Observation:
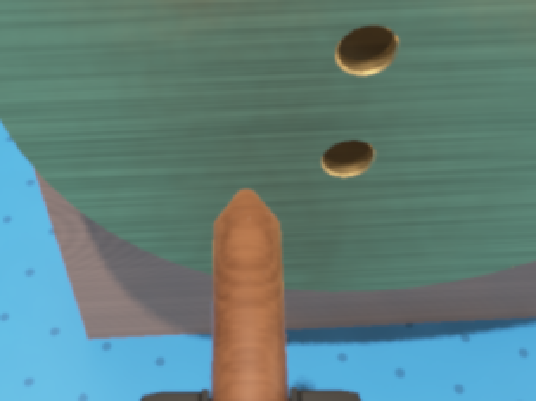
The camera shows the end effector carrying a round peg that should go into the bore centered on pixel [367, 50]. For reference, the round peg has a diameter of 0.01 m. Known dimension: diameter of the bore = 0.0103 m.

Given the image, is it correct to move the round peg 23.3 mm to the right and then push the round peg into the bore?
No. Tilt the round peg's rear end 3° to the right and 2° toward the viewer, pivoting on its tip. Then make that move, and guide it straight in.
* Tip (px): [246, 194]
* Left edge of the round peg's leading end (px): [237, 195]
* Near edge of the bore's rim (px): [365, 28]
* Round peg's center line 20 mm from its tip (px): [248, 311]
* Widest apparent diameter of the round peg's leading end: 19 px
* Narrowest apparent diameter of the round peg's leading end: 11 px
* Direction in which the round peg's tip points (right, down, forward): [0.00, -0.80, 0.60]
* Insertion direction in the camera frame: [-0.05, -0.77, 0.64]
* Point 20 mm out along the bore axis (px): [389, 134]
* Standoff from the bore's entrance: 27.0 mm
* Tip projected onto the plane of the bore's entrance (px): [236, 76]
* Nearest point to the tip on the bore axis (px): [397, 168]
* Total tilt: 4°
